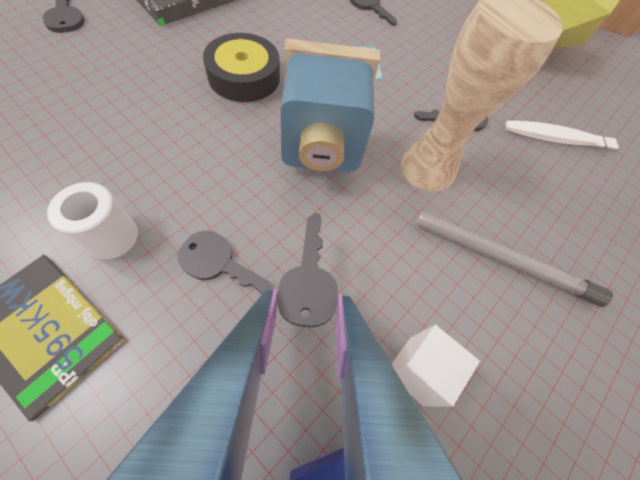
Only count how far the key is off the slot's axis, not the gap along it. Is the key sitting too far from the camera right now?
Yes
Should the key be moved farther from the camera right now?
No
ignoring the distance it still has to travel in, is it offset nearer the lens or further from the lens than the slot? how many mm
further from the lens, 4.3 mm
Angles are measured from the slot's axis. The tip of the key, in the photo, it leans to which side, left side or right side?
right
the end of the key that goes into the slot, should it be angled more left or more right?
left
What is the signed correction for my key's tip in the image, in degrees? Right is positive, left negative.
-2°
